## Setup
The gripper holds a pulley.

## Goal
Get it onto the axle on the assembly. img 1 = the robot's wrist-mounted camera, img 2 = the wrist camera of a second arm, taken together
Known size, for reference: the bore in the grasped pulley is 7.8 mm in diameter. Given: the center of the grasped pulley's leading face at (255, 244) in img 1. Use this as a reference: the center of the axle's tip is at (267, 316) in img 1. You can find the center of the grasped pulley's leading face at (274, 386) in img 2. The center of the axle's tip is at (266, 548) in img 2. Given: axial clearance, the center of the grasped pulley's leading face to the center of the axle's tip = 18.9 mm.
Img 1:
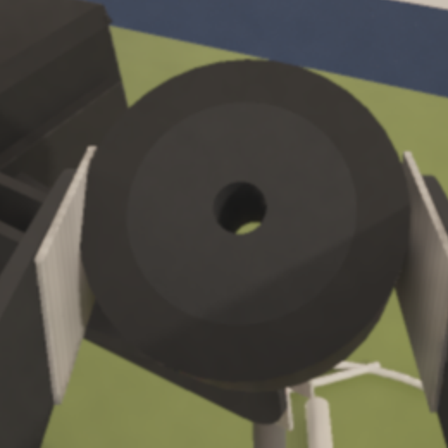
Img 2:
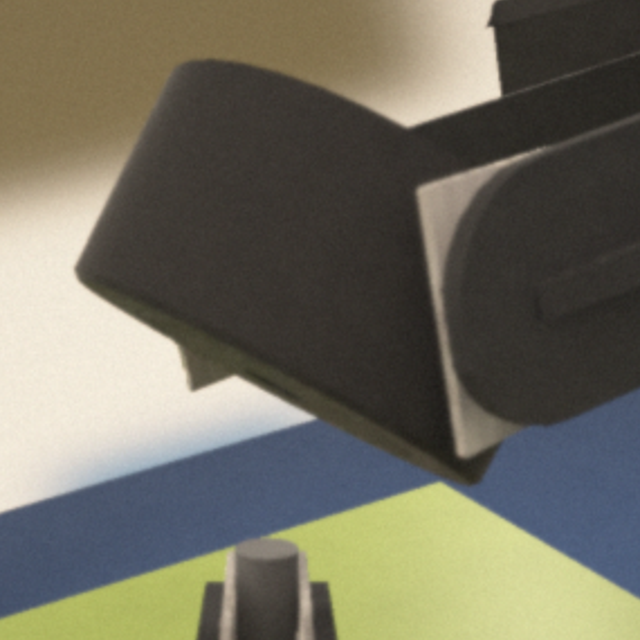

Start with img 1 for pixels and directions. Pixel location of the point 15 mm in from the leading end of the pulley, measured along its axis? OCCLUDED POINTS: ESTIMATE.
(245, 220)

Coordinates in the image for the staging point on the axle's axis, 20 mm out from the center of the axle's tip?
(265, 240)

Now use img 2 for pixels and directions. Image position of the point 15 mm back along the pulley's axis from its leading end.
(340, 259)

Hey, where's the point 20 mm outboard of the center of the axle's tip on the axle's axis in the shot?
(266, 373)

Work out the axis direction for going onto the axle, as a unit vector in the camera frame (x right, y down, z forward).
[0.00, 0.96, 0.30]

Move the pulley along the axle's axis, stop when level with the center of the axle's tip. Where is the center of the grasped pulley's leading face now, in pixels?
(274, 553)

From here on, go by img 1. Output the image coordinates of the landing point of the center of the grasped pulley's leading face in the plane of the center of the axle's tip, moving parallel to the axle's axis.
(257, 315)

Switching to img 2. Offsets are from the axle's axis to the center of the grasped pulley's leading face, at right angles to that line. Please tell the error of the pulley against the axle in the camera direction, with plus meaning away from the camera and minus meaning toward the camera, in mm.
-2 mm

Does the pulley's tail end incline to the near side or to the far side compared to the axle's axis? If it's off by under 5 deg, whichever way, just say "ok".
Far side

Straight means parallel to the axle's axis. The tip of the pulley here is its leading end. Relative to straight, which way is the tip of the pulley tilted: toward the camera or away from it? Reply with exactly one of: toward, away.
toward
